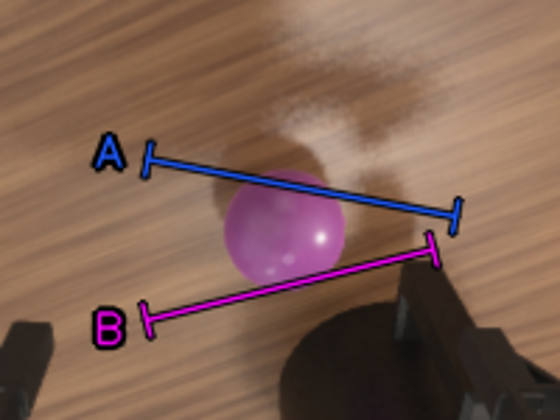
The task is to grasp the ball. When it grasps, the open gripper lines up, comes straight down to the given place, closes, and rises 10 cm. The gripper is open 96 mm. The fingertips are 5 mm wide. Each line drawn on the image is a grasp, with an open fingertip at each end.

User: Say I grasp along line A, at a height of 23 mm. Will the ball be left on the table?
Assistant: Yes.
